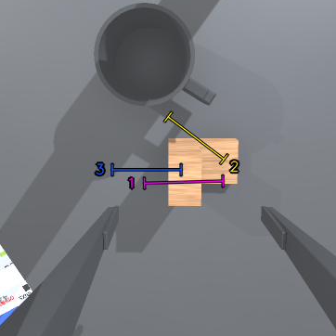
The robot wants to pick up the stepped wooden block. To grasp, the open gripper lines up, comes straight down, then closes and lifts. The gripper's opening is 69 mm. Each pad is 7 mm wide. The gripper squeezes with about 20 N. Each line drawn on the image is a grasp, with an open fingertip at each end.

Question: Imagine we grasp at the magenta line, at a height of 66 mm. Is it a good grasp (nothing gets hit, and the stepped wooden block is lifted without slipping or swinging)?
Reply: Yes.
